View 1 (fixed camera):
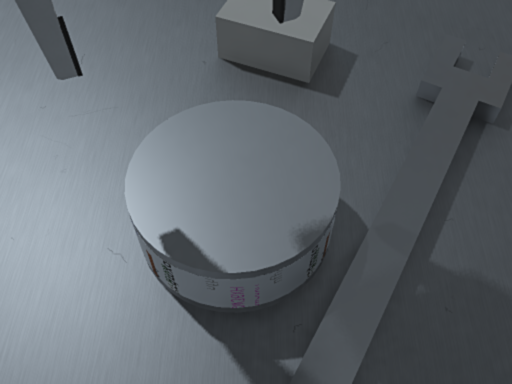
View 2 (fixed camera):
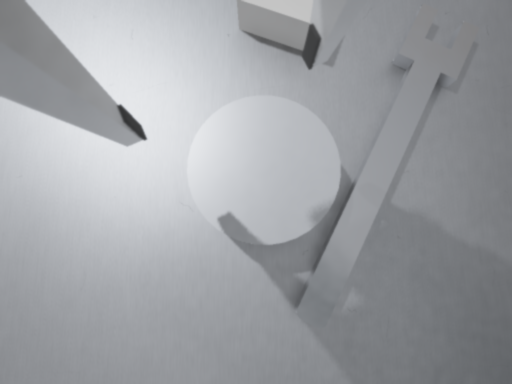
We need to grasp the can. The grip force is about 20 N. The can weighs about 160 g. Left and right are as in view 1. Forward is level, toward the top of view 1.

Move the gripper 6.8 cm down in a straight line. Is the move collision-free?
No.
